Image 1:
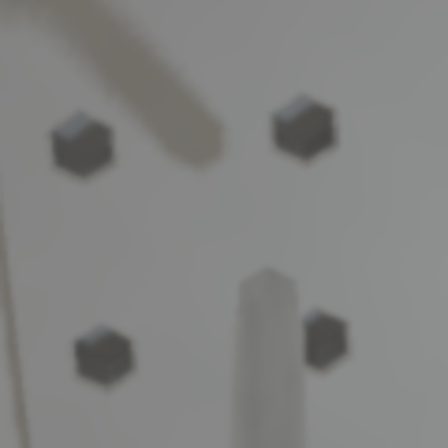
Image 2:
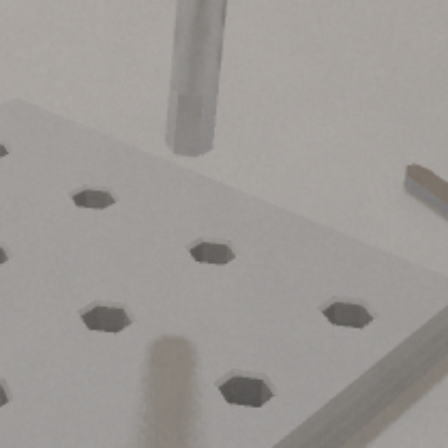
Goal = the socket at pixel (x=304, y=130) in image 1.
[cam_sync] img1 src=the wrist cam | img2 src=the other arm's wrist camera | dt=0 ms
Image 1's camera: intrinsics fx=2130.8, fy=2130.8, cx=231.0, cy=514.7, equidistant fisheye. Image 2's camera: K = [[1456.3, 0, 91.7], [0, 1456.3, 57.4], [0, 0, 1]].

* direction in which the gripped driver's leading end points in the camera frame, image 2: [-0.05, 0.91, 0.42]
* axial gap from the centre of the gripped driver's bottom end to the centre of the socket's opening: 26.1 mm
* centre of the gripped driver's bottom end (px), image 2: (188, 148)
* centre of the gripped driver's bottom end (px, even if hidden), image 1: (268, 296)
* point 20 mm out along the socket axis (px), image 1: (312, 180)
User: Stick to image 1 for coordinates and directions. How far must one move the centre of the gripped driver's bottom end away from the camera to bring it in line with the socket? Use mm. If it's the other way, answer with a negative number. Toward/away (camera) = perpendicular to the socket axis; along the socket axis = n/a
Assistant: -10.1
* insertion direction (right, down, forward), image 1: [-0.01, -0.43, 0.90]
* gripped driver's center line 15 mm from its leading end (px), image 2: (197, 53)
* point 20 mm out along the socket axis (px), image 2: (110, 197)
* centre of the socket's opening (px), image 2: (106, 316)
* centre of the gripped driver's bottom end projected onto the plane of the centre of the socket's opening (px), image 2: (179, 302)
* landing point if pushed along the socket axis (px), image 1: (262, 219)
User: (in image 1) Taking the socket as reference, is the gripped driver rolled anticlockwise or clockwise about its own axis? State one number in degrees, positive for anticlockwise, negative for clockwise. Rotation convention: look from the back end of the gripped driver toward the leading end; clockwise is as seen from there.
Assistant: -1.4
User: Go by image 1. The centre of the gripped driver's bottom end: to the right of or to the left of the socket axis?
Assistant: left
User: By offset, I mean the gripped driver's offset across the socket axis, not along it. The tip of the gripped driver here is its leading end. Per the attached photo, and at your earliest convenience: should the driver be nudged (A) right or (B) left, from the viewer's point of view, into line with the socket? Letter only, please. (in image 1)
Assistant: A
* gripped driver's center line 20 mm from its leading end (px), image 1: (268, 367)
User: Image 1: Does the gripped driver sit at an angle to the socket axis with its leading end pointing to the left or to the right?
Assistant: right
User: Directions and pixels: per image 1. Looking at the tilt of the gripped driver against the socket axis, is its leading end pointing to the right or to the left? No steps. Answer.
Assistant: right
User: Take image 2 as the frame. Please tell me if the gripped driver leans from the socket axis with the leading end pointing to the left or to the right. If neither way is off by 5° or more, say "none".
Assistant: none
